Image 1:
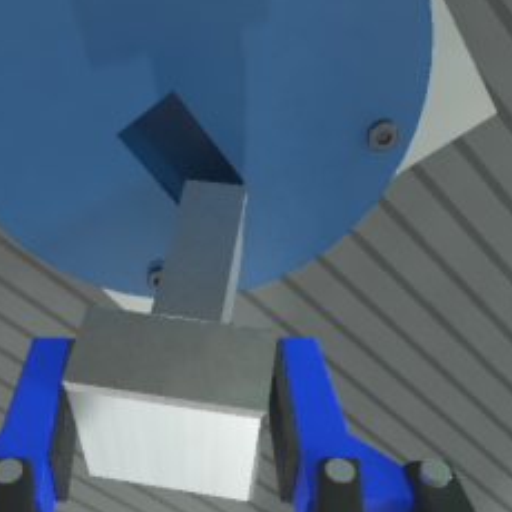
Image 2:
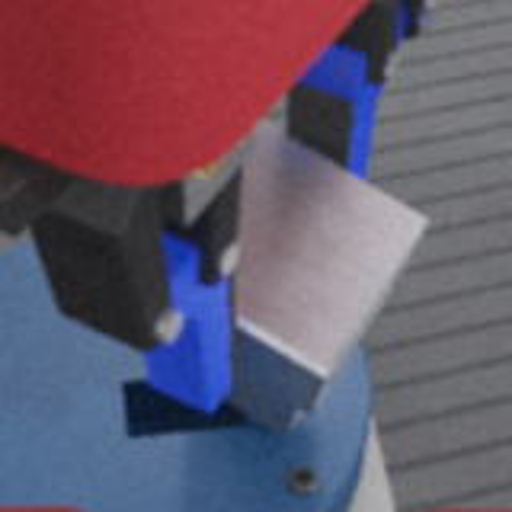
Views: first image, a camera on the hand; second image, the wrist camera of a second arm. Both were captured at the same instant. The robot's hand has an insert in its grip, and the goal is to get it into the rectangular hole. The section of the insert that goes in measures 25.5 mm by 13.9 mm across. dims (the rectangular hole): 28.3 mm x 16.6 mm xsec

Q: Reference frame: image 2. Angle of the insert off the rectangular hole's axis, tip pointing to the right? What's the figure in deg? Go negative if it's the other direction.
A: -5
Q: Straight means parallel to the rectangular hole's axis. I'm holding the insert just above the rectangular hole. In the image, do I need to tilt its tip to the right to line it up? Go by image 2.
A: Yes
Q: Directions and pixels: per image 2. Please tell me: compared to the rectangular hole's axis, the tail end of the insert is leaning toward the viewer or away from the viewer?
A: Toward
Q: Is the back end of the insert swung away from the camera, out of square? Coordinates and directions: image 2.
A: No
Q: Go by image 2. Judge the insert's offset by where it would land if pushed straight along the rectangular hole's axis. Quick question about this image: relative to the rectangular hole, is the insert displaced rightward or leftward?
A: It's displaced rightward.
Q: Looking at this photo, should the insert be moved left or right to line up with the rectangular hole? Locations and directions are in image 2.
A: It should be moved left.
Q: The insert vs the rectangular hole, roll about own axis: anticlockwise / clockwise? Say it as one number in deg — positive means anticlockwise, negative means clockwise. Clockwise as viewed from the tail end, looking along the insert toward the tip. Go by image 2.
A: -38
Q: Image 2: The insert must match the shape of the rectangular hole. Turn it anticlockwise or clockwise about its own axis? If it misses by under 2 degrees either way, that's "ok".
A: Anticlockwise
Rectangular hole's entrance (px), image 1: (182, 159)
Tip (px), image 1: (214, 224)
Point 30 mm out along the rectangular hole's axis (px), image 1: (183, 227)
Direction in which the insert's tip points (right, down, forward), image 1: [0.19, -0.81, 0.55]
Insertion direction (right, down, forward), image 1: [0.00, -0.67, 0.74]
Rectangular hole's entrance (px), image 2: (185, 403)
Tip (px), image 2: (253, 382)
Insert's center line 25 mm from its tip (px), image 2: (265, 334)
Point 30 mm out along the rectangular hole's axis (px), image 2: (178, 312)
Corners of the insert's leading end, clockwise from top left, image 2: (220, 329), (317, 388), (286, 437), (187, 377)
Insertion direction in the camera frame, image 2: [0.00, 0.53, 0.85]
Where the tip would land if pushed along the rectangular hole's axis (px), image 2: (253, 402)
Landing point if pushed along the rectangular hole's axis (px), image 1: (213, 209)
